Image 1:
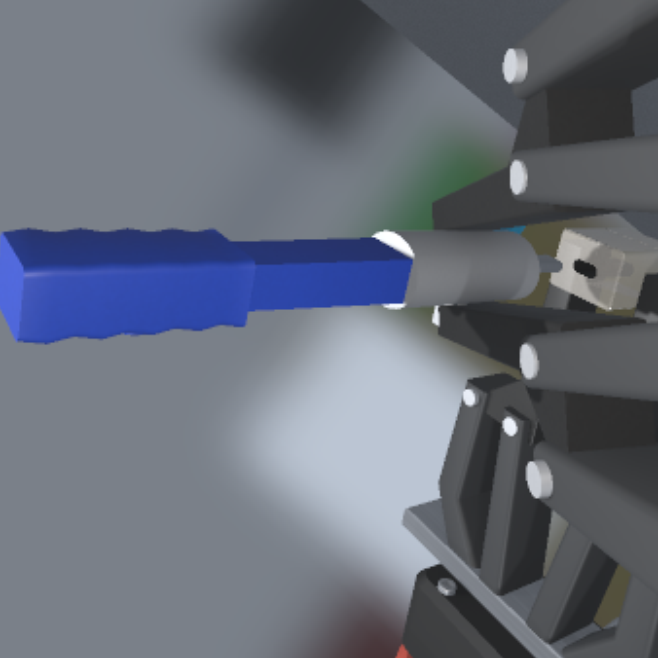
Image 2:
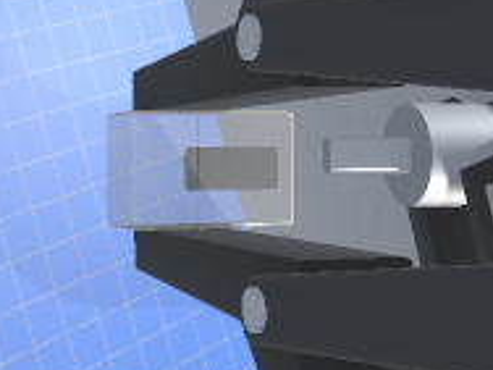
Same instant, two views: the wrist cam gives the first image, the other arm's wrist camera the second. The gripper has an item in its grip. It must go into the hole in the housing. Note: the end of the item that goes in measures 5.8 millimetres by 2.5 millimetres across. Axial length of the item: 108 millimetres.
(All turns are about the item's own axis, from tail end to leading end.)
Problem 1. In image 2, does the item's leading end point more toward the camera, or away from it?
Toward
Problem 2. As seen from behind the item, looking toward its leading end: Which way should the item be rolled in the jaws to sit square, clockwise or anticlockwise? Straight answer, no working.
Anticlockwise
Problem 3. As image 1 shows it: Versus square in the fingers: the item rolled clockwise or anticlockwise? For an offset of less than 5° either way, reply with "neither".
Clockwise
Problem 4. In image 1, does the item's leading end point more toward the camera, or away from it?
Away
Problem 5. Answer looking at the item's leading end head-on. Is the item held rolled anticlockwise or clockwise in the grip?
Anticlockwise
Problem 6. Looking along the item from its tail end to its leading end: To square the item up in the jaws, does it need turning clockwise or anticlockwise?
Anticlockwise
